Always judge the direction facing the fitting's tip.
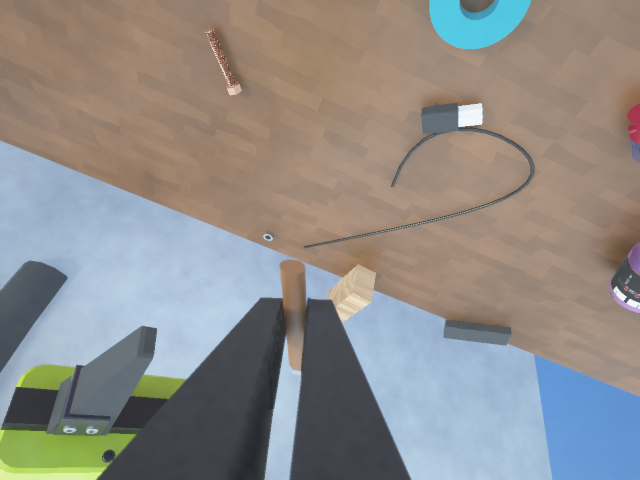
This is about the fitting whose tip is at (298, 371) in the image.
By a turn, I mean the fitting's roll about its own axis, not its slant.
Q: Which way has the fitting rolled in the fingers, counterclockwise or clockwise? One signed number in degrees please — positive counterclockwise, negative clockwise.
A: 10.0
